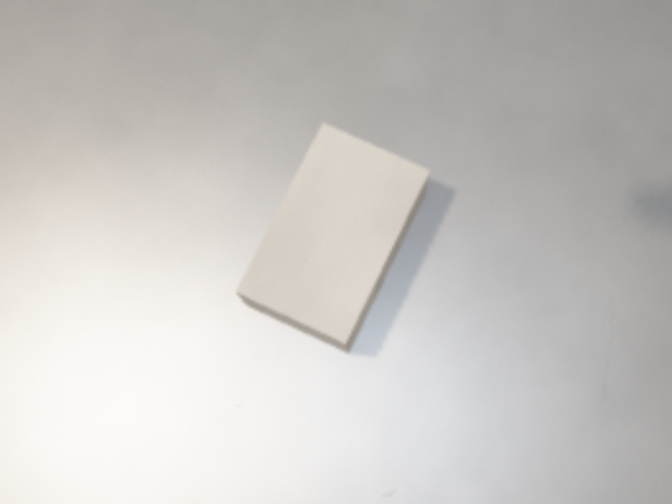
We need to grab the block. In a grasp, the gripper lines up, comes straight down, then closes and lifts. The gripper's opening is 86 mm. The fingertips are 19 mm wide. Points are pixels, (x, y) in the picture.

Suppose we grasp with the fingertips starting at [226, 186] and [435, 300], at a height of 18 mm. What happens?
It's held firmly, and lifts cleanly.
